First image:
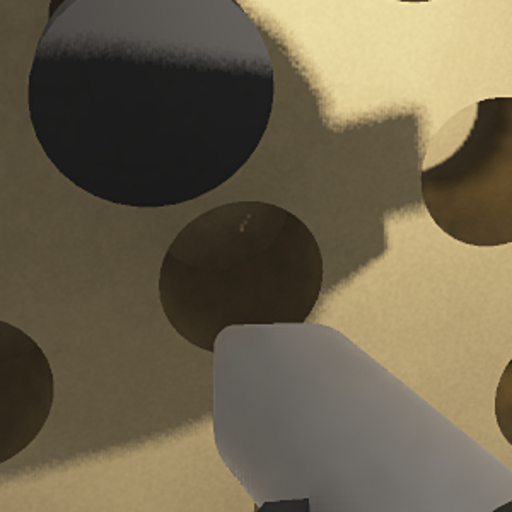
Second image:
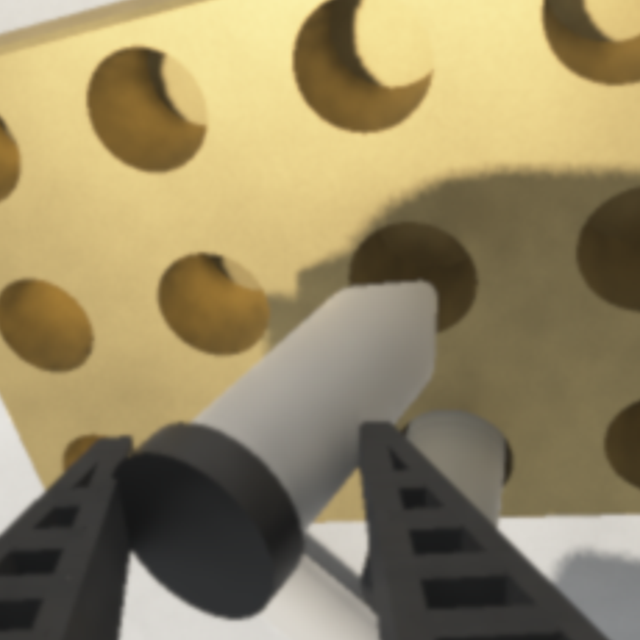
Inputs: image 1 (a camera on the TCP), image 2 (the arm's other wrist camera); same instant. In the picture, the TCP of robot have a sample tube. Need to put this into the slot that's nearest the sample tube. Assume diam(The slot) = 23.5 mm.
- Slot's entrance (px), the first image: (242, 278)
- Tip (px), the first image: (231, 343)
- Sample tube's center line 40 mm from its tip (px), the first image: (391, 504)
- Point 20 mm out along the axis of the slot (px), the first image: (263, 348)
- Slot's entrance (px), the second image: (411, 280)
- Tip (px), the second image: (422, 294)
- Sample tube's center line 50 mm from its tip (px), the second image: (261, 461)
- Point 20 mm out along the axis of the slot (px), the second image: (394, 336)
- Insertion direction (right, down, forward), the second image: [0.27, -0.48, 0.83]
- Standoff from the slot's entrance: 11 mm
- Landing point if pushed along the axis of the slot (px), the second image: (430, 265)
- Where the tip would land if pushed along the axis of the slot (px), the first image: (222, 304)

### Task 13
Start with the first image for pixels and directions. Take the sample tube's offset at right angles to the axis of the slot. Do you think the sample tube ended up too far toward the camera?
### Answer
No

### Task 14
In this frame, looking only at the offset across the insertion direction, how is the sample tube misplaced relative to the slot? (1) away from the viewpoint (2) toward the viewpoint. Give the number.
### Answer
1

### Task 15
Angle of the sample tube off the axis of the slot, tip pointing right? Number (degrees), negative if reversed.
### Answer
-17

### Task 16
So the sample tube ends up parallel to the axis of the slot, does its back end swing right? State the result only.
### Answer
No

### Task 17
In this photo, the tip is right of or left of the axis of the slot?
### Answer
Left

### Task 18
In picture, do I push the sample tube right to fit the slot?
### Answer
Yes
